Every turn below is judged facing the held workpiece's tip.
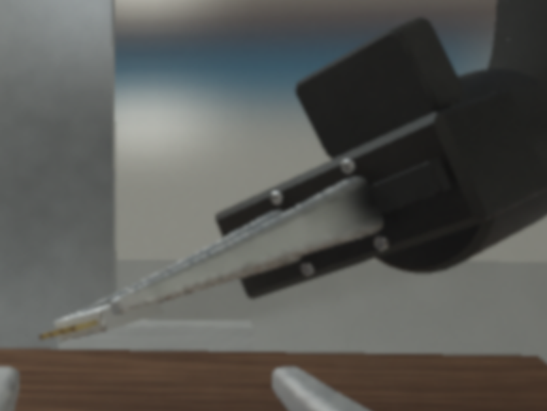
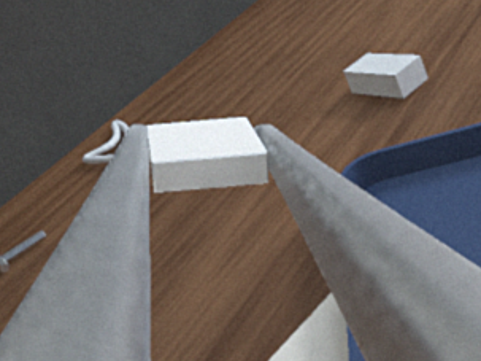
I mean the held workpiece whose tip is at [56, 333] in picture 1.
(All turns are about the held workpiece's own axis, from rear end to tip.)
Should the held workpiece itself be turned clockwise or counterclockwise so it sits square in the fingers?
Counterclockwise
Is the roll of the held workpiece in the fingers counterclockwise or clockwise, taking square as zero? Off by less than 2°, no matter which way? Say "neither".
Clockwise
